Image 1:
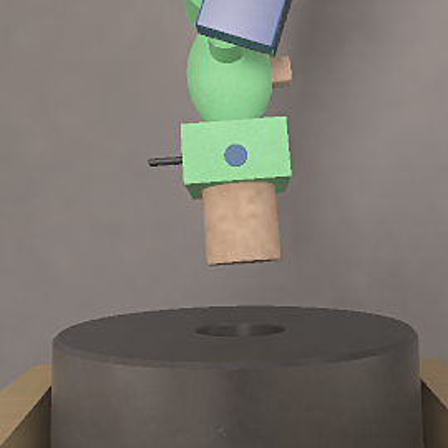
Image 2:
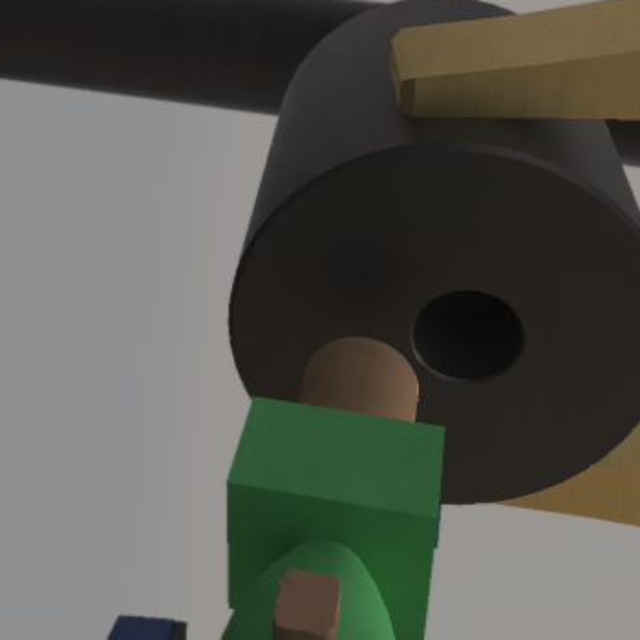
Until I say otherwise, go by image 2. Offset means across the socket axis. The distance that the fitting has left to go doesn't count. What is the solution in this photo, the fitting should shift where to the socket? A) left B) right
B
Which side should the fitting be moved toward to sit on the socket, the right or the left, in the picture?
right
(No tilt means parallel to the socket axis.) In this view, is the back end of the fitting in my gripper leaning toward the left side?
Yes
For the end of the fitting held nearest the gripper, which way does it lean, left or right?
left
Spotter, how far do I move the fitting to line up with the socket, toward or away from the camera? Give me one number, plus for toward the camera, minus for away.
-1.9 mm
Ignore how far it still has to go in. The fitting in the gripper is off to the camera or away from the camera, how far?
To the camera, 1.9 mm.
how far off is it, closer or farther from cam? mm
closer, 1.9 mm
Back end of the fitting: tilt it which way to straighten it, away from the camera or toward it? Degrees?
Toward the camera, 3°
